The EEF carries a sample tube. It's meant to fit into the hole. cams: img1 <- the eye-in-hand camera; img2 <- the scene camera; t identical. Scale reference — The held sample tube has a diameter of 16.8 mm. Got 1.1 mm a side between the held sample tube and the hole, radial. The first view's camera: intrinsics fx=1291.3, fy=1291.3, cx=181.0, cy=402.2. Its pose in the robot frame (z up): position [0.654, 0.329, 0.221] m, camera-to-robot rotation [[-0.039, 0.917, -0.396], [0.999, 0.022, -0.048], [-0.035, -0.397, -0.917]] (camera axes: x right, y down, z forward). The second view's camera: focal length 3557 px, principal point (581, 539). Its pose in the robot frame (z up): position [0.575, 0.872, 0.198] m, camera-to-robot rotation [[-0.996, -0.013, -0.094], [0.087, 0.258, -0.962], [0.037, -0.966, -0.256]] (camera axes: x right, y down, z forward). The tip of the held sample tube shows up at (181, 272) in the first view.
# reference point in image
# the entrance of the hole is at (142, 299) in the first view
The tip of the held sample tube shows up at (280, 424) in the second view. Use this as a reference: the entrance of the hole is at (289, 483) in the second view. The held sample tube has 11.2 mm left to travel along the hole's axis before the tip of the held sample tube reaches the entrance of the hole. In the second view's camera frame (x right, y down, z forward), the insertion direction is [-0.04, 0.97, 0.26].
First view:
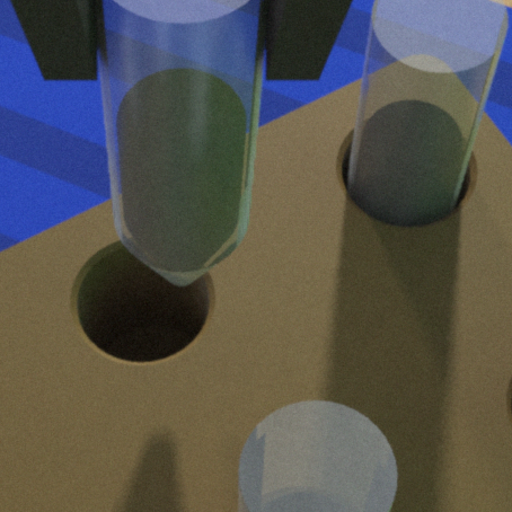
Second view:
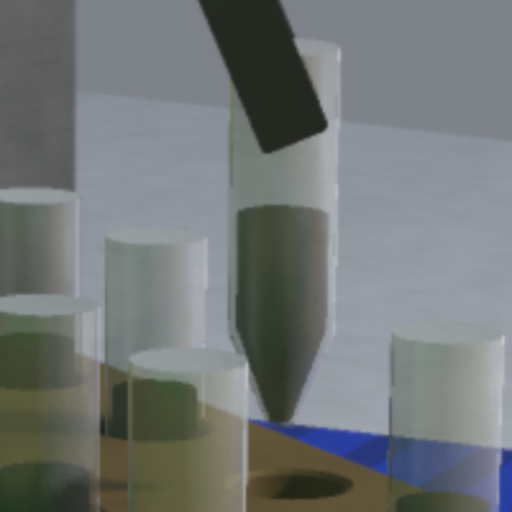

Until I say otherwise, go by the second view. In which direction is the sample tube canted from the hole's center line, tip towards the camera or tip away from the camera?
Away
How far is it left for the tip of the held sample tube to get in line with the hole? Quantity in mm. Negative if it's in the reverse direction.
-2
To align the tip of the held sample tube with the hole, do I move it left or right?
Right
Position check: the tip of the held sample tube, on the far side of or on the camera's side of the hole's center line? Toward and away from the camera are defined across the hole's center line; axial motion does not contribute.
Camera's side
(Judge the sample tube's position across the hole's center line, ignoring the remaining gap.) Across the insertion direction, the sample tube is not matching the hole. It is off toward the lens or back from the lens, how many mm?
Toward the lens, 6 mm.
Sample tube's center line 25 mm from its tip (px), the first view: (181, 166)
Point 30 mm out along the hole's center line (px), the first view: (127, 182)
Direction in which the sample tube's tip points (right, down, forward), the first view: [0.00, 0.39, 0.92]
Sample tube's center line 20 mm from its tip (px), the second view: (281, 301)
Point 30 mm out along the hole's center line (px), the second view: (292, 300)
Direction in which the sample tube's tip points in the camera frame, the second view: [-0.04, 0.96, 0.29]
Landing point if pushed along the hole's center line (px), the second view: (278, 492)
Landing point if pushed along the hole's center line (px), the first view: (184, 310)
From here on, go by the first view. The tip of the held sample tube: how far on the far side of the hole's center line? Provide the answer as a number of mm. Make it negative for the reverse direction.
-3
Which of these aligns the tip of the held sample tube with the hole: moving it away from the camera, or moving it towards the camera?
Away
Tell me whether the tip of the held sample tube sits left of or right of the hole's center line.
Right
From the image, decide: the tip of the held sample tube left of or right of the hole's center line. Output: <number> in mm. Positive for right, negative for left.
6
